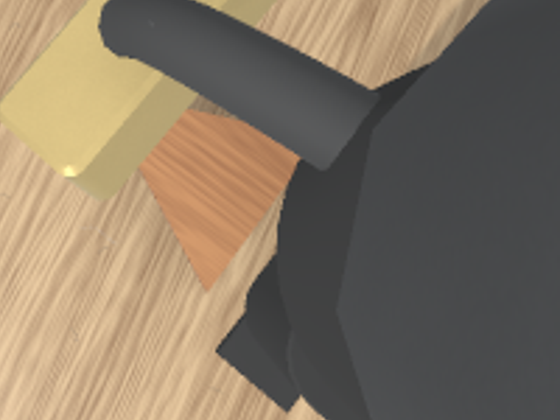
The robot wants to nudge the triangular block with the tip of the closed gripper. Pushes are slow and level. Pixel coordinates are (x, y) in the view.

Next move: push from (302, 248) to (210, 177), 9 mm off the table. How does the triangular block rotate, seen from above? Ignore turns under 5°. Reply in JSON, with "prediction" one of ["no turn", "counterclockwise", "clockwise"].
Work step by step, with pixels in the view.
In the view, it goes mostly left.
The center of mass is at (204, 172).
The push's line passes through the center of mass.
Pushing left, through the center of mass, slides it with almost no turn.
Answer: {"prediction": "no turn"}
